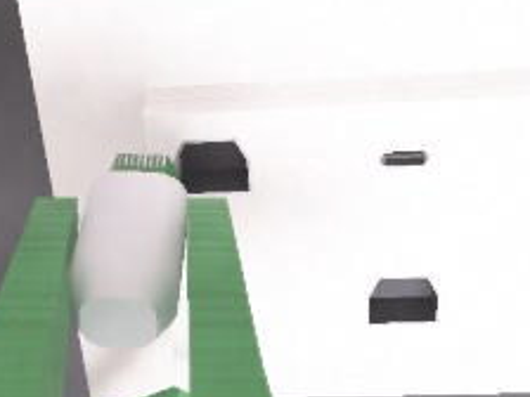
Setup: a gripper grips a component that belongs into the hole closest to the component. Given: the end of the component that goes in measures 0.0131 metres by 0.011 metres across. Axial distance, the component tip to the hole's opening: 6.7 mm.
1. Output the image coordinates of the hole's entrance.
(211, 167)
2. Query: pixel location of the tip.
(143, 178)
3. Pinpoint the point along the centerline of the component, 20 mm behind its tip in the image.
(131, 247)
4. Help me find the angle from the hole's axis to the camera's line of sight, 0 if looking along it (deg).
33
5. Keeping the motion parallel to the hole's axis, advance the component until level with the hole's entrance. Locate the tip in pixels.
(146, 159)
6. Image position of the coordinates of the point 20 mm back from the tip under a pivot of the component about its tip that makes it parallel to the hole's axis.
(133, 244)
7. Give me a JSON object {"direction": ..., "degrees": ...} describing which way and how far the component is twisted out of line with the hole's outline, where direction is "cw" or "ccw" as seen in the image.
{"direction": "cw", "degrees": 6}
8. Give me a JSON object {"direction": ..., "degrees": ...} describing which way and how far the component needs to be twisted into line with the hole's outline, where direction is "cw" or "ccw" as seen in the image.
{"direction": "ccw", "degrees": 6}
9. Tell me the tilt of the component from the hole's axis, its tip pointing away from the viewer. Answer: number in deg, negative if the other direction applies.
-2
